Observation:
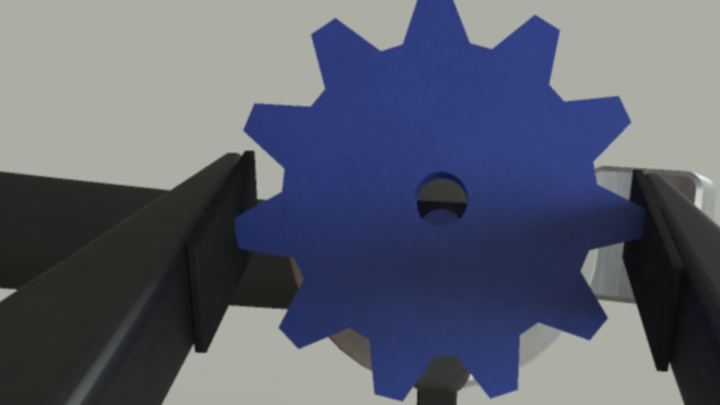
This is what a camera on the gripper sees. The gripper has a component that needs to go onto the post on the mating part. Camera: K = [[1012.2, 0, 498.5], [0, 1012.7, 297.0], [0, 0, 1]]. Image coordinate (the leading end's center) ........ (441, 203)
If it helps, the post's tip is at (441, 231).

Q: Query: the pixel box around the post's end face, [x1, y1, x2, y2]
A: [418, 209, 464, 253]
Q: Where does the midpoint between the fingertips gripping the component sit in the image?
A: (443, 205)
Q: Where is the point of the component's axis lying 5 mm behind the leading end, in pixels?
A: (441, 201)
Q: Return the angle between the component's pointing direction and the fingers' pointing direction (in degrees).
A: 25.2 degrees
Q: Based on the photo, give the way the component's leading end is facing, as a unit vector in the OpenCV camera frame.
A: [-0.04, -0.03, 1.00]
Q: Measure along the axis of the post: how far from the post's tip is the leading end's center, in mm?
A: Can't tell exactly when looking along the axis: roughly 0 to 10 mm. A side view would help.
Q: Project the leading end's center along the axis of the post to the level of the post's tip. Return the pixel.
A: (441, 216)
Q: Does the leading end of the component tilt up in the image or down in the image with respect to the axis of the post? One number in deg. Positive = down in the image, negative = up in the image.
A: -11.3
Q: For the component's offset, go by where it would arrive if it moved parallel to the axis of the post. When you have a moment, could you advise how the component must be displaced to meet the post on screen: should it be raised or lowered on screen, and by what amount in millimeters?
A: Lowered, 2 mm
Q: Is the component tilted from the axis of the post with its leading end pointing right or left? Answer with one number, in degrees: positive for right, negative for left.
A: 1.0
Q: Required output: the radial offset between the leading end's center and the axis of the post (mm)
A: 2 mm
